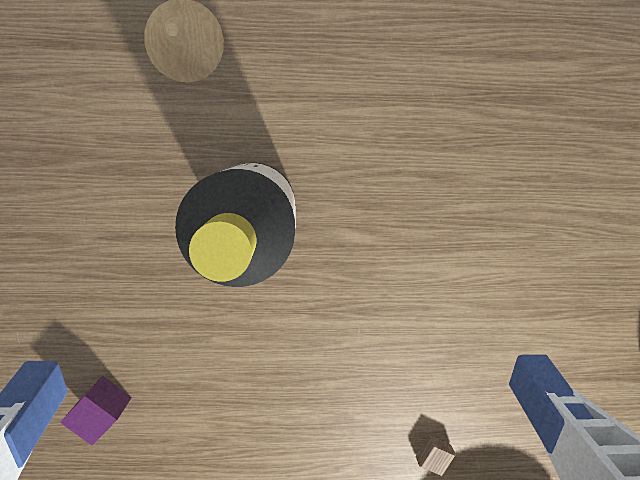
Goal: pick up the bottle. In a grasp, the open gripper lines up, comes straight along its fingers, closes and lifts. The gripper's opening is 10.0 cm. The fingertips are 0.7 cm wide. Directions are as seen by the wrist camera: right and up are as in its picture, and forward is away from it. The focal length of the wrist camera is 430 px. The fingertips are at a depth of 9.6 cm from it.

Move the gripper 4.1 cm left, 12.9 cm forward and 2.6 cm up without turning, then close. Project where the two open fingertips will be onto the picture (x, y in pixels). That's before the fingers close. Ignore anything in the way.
(133, 247) and (326, 247)

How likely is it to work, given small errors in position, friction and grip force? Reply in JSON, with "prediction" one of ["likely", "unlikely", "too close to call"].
{"prediction": "likely"}

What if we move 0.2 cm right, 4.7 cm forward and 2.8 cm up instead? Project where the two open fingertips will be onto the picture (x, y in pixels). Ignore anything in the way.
(156, 245) and (457, 245)

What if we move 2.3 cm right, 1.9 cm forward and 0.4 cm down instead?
(196, 367) and (565, 362)

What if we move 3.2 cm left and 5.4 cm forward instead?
(64, 326) and (354, 323)
